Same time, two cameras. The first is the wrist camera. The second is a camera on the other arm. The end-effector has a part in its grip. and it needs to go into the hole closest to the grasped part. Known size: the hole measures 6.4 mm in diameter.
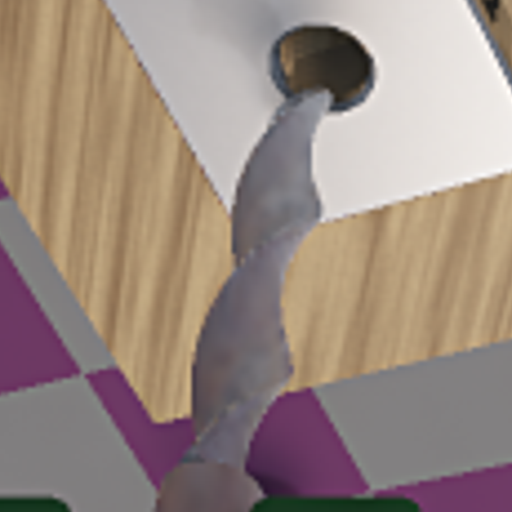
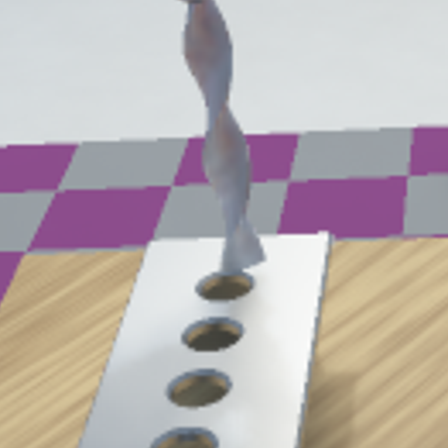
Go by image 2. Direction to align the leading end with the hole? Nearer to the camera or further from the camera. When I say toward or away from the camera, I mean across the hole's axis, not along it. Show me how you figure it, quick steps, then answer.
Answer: Image 2: leading end at (243, 264), hole at (225, 285)
Image 1: leading end at (299, 113), hole at (322, 69)
Let g be the gap along the axis, d the offset away from image 2's camera, and s the offset to the right in image 2
s ≈ 2.6 mm
In image 2 it looks 2.2 mm out along the axis: 0.86 g + 0.5 d = 2.2
In image 1 it looks -0.6 mm across the axis (right is positive): 0.77 d - 0.63 s = -0.6
Solving: g = 1.8 mm, d = 1.3 mm
=> nearer
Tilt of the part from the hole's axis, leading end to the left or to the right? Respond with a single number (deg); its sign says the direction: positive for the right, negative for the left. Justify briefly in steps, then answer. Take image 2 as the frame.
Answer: Leading end at (243, 264)
30 mm back along its center line: (205, 38)
If it were straight, that would be at (214, 39)
The difference has a component of 8.7 px to the left
At about 8.51 px/mm, that's 8.7 / 8.51 = 1.0 mm
Its back end leans asin(1.0 / 30) = 2° that way, so its leading end points to the right
=> 2
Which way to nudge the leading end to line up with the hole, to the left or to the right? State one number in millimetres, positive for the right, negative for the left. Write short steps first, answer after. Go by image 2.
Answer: Leading end at (243, 264), hole at (225, 285)
Gap along the axis ≈ 1.8 mm
Pushed straight in, it lands at (244, 277)
Its miss has a component of 20.7 px to the right
Scale that way ≈ 8.11 px/mm
Offset = 20.7 / 8.11 = 2.6 mm
=> -2.6
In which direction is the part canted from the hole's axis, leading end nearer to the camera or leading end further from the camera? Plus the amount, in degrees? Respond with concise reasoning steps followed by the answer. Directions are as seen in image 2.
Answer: If it were straight, the part would be seen about 60° from end-on
It's seen about 62° from end-on
Its back end leans 62 - 60 = 2° further from the camera, so its leading end points nearer to the camera
=> nearer, 2 degrees
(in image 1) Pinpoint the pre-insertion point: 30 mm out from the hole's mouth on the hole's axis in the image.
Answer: (235, 365)
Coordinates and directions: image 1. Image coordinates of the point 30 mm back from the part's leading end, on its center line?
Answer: (230, 422)
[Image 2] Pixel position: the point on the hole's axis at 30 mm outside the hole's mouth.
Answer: (195, 61)
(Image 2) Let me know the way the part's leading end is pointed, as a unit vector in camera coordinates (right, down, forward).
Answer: [0.13, 0.94, 0.33]
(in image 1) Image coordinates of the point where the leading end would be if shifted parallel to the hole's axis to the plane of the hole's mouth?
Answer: (304, 98)
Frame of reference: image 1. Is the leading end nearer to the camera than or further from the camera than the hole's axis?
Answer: further
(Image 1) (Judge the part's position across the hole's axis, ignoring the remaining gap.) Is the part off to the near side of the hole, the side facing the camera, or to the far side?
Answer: far
